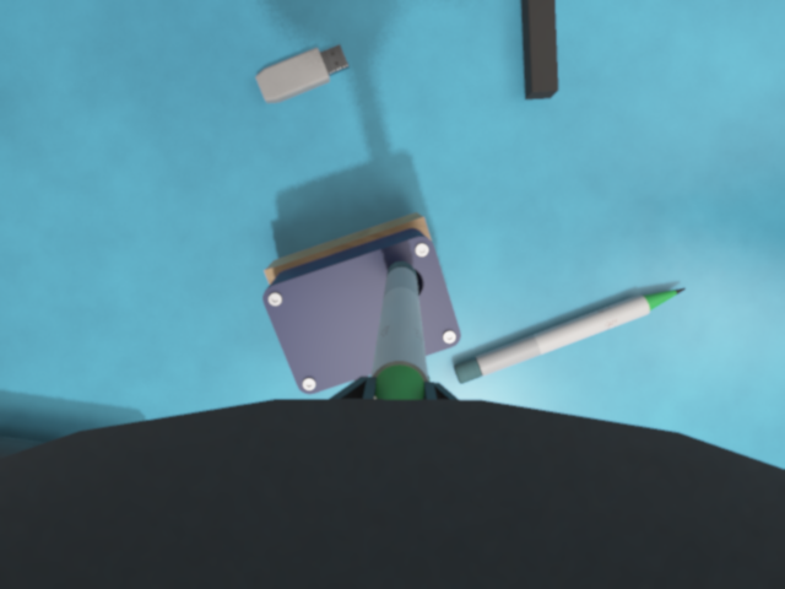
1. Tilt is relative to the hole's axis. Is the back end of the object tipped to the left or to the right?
left

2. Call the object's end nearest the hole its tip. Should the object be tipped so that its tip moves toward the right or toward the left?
Its tip should move toward the left.

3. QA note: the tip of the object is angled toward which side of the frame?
Right

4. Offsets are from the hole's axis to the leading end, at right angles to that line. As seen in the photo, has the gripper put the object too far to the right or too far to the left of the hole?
It has put it too far to the left.

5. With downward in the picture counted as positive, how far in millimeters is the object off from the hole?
-5 mm

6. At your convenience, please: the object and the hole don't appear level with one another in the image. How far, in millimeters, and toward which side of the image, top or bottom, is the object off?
Toward the top, 5 mm

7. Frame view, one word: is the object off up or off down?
up
